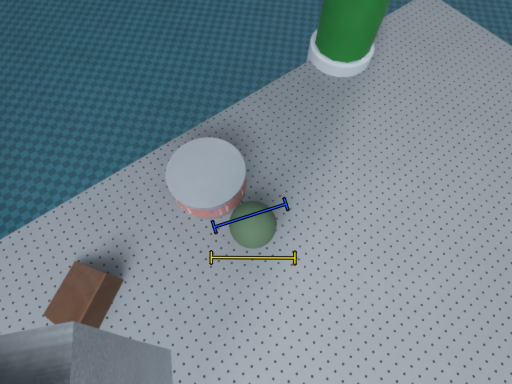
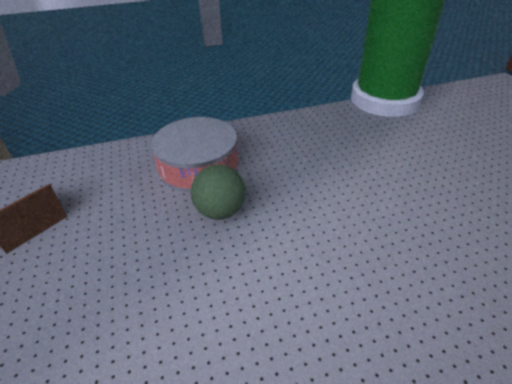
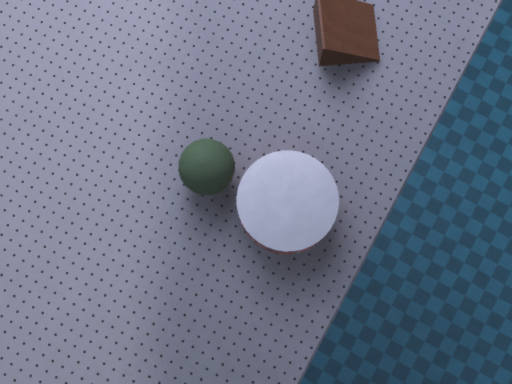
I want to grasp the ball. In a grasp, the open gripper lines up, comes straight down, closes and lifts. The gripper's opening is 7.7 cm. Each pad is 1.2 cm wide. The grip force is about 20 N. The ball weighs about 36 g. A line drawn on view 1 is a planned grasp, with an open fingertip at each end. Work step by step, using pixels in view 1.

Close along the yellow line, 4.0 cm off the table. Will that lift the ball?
Open fingertips: [211, 257] and [294, 257]
Way in: clear.
Between the pads: nothing. They close 1.3 cm to the side of it.
Answer: No.
